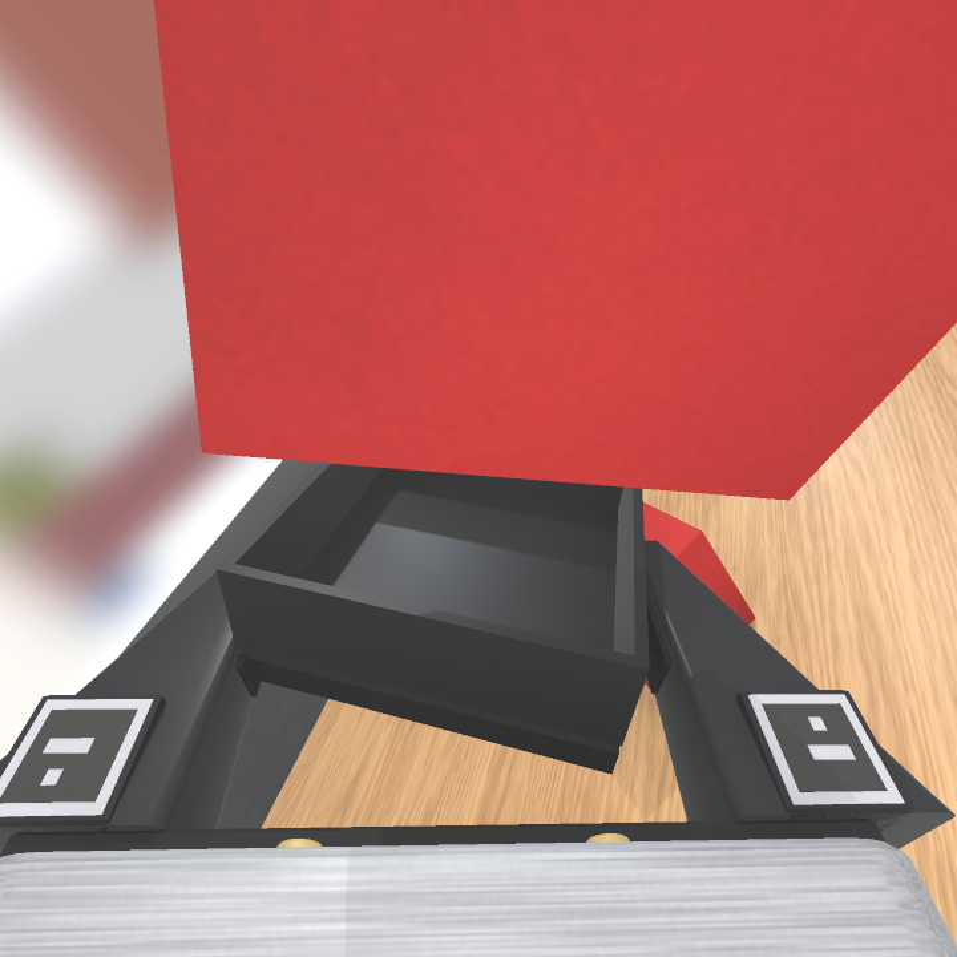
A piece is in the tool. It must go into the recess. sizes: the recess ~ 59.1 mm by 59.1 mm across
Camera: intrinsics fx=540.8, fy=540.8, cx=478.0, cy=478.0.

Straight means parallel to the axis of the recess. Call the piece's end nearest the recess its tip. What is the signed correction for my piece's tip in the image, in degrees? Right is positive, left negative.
12°
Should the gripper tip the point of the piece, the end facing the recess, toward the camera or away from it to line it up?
Toward the camera
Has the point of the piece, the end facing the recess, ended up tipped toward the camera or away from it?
Away from it
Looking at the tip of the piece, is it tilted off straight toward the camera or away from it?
Away
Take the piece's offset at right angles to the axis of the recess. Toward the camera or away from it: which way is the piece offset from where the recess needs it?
Toward
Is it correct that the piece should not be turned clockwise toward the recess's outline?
No
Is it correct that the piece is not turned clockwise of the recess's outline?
Yes
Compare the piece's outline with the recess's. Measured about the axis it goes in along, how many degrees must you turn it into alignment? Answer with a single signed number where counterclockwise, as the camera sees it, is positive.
-25 degrees
